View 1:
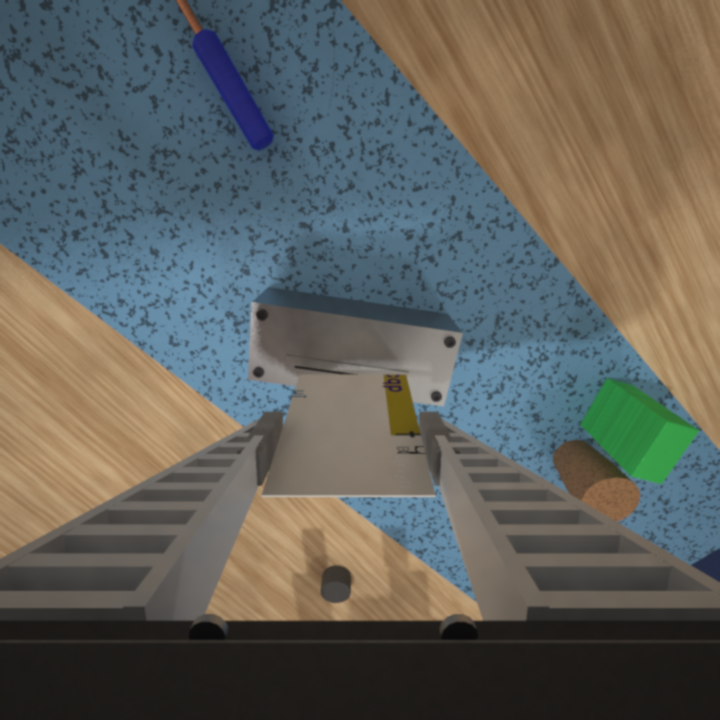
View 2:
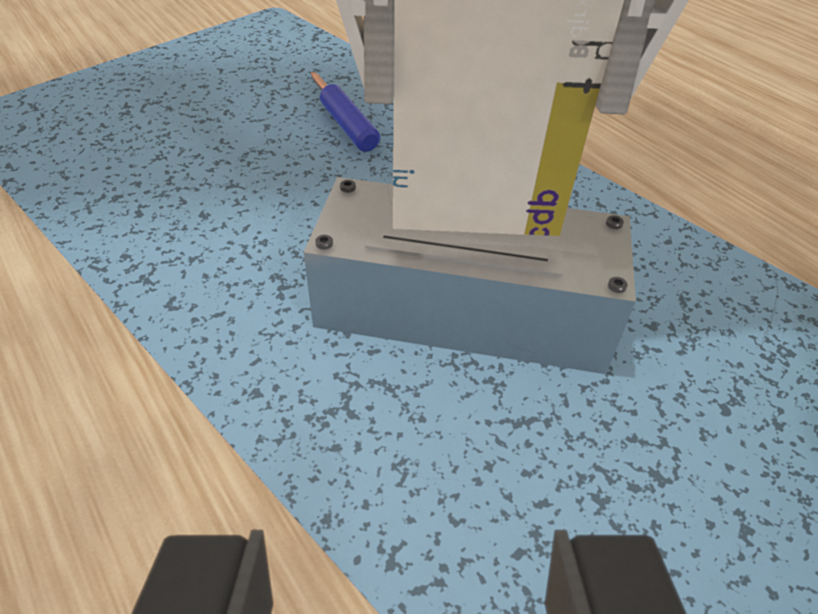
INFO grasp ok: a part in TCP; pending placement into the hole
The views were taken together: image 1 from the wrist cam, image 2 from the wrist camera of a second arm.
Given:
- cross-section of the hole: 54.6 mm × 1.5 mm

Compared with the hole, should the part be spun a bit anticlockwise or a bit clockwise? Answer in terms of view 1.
clockwise
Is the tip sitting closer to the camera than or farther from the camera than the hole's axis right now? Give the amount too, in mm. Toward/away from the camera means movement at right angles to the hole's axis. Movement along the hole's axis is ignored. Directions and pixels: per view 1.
Closer, 2 mm
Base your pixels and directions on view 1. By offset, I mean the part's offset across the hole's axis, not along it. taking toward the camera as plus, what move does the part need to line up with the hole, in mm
-2 mm
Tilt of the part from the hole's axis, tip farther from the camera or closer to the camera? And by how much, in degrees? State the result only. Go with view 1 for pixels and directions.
Closer, 2.0 degrees
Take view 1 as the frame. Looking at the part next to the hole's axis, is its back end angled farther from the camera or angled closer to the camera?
Farther
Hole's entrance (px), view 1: (346, 374)
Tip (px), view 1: (352, 375)
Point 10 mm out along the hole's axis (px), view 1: (346, 382)
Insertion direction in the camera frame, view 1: [0.00, -0.37, 0.93]
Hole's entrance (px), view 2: (464, 248)
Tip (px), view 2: (476, 231)
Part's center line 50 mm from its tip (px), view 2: (495, 91)
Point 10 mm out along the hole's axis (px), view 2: (467, 224)
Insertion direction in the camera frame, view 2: [-0.02, 0.68, 0.73]
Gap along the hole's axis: 6 mm
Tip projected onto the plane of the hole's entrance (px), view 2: (474, 244)
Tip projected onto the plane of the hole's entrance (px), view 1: (353, 370)
